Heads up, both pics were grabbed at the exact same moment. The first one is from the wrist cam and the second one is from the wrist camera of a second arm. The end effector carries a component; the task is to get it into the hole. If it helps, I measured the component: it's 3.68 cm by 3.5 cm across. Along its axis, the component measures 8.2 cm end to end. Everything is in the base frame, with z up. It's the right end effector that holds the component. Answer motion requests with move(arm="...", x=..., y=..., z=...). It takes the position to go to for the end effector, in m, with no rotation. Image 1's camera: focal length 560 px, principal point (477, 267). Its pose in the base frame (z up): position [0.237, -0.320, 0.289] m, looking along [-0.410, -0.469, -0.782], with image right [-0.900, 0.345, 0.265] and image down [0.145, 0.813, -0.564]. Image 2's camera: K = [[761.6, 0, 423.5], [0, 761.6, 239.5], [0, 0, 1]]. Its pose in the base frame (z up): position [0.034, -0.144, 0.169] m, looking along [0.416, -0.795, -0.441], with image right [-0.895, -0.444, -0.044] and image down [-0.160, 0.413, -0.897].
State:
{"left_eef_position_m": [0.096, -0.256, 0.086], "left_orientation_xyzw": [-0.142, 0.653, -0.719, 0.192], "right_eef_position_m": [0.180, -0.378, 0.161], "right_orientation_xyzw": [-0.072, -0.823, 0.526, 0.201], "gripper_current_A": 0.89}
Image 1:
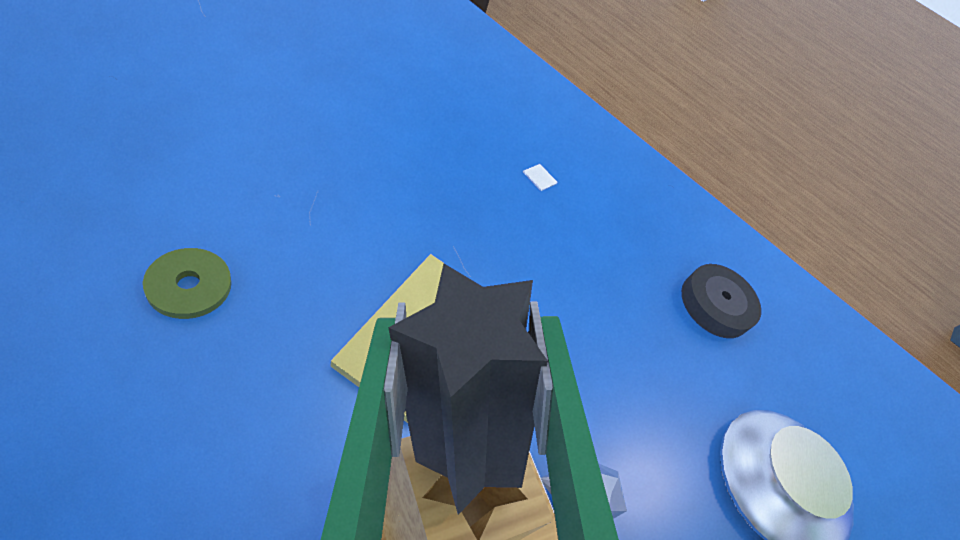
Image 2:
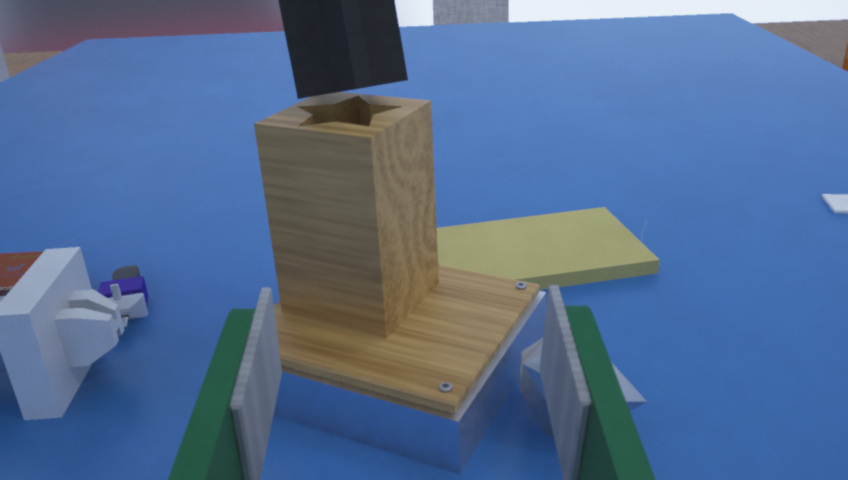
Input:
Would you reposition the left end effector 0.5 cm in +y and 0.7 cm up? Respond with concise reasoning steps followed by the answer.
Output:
Now at [0.096, -0.256, 0.086]
Move by [0.000, 0.005, 0.007]
x: 0.096 + 0.000 = 0.096
y: -0.256 + 0.005 = -0.251
z: 0.086 + 0.007 = 0.093
Final answer: move(arm="left", x=0.096, y=-0.251, z=0.093)
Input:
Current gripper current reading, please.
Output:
0.89 A
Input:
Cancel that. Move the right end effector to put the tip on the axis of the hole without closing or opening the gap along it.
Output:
move(arm="right", x=0.179, y=-0.372, z=0.161)
